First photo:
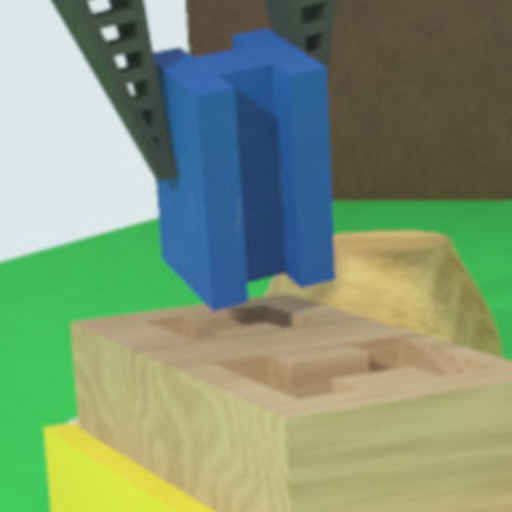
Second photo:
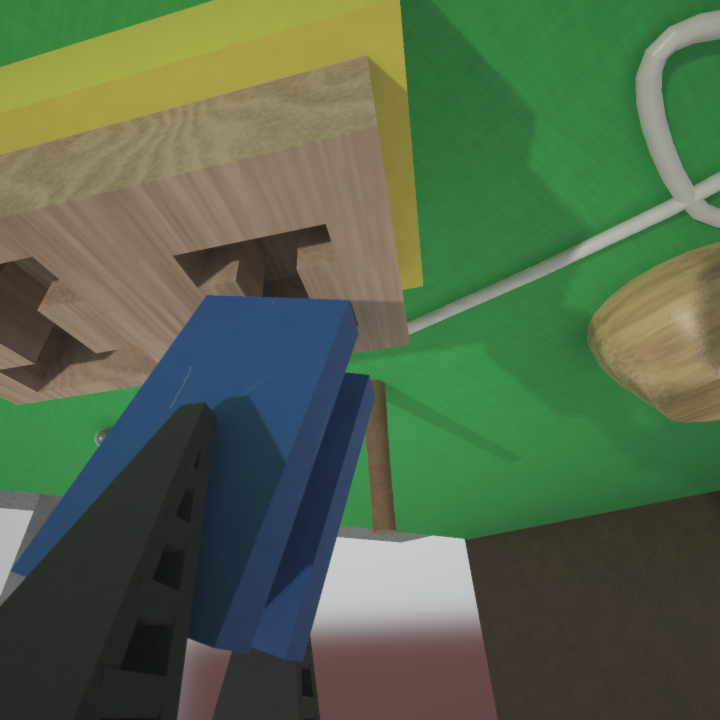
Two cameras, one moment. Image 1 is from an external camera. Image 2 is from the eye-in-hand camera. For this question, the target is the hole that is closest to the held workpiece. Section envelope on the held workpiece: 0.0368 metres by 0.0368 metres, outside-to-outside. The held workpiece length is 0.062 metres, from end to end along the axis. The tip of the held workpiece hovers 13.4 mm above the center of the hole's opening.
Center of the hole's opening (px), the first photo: (230, 321)
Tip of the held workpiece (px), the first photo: (247, 269)
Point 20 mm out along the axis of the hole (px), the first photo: (225, 250)
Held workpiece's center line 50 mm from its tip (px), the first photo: (236, 102)
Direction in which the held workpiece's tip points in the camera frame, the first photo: [0.06, 0.87, 0.48]
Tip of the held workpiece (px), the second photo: (297, 350)
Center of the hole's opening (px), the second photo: (276, 295)
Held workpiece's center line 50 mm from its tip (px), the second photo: (207, 549)
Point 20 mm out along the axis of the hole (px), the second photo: (271, 357)
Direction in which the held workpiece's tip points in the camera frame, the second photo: [0.26, -0.77, 0.58]
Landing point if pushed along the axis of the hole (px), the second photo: (299, 311)
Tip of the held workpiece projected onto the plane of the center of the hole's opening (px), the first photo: (250, 316)
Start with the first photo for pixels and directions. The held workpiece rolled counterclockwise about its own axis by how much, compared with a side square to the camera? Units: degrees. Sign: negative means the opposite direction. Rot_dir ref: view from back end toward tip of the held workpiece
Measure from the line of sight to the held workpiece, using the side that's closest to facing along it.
23
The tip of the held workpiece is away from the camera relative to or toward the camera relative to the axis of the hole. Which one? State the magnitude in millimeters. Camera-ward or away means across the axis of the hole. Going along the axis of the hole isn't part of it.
Away, 6.4 mm
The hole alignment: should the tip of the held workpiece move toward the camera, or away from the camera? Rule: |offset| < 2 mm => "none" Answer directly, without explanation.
Toward
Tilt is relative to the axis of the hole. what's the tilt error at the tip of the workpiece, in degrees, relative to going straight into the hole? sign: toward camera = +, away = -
-18°
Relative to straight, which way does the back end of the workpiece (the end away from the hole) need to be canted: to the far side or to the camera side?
Far side
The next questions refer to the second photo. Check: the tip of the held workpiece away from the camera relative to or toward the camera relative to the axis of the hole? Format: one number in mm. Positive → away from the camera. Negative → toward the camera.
5.6
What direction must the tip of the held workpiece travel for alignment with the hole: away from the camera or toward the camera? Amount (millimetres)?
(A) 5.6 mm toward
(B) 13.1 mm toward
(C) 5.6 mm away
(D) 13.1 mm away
A
